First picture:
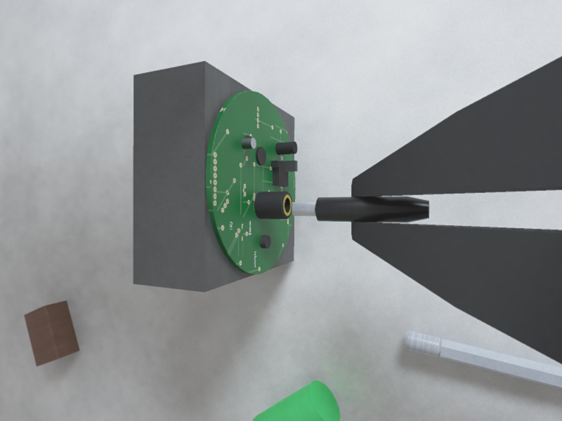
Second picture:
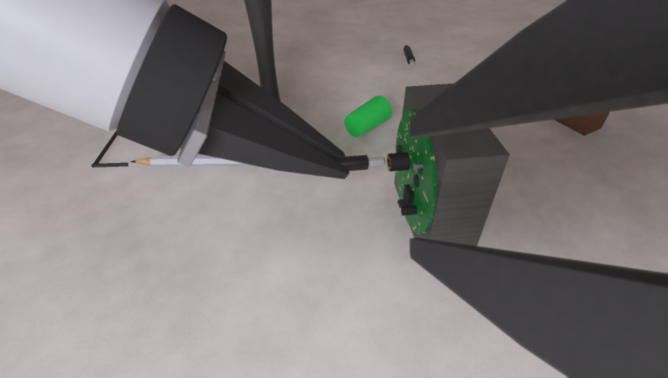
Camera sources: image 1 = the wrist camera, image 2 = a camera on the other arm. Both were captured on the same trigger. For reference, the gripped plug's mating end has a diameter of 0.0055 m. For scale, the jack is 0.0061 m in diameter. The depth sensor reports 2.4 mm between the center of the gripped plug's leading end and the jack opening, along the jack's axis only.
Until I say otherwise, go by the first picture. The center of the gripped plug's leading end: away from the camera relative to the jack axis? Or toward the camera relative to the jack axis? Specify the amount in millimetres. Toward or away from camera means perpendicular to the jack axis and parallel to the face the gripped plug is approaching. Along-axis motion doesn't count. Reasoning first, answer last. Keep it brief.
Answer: The first picture: tip at (292, 209), jack at (287, 205)
The second picture: tip at (384, 160), jack at (388, 162)
Let g be the gap along the axis, d the offset away from the first picture's camera, and s the offset downward in the first picture
s ≈ 1.6 mm
In the first picture it looks 2.1 mm out along the axis: 0.92 g + 0.39 d = 2.1
In the second picture it looks -1.3 mm across the axis (down is positive): 0.79 d - 0.62 s = -1.3
Solving: g = 2.4 mm, d = -0.4 mm
=> 0.4 mm toward
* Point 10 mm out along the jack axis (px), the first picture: (311, 205)
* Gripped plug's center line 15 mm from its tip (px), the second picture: (360, 162)
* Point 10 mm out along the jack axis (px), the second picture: (372, 163)
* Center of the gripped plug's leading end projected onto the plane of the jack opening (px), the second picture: (388, 160)
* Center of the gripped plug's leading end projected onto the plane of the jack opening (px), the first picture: (287, 209)
